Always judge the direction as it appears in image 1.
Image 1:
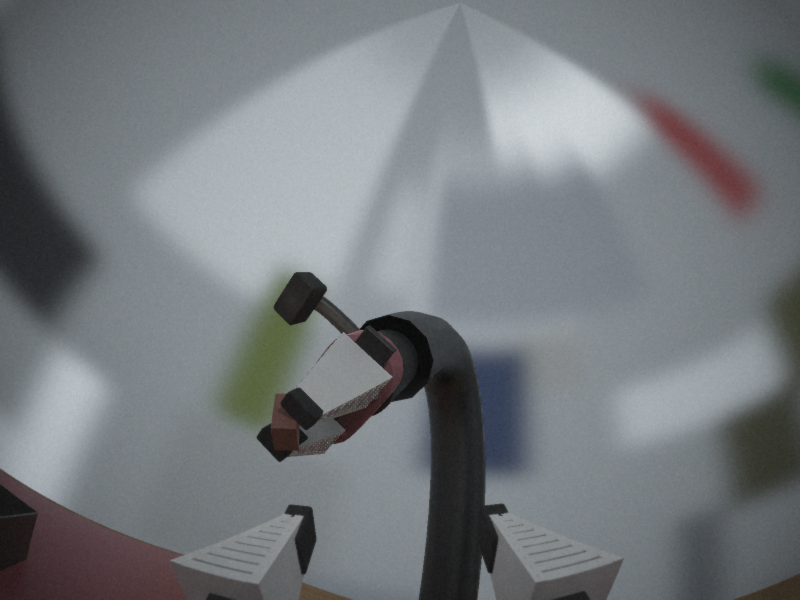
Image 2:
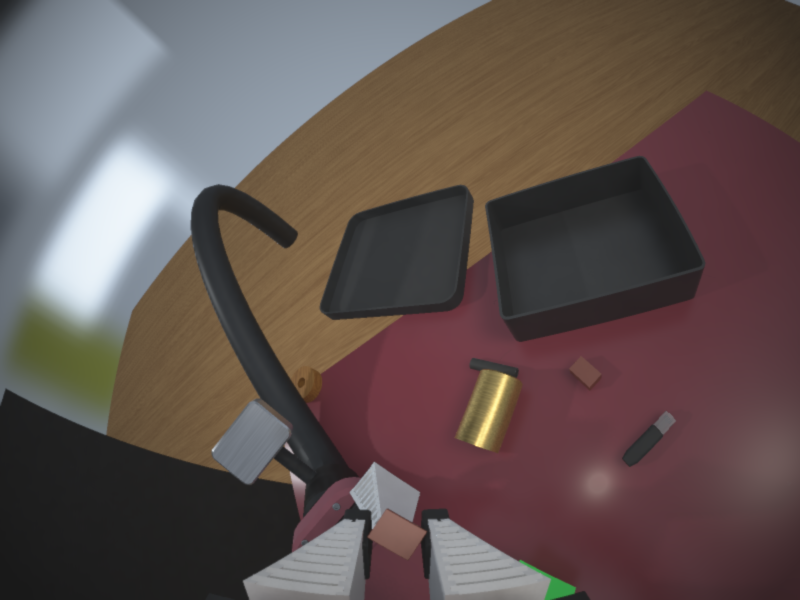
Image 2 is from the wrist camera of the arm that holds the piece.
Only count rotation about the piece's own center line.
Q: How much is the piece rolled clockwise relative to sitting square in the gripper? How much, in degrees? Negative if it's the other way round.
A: -32
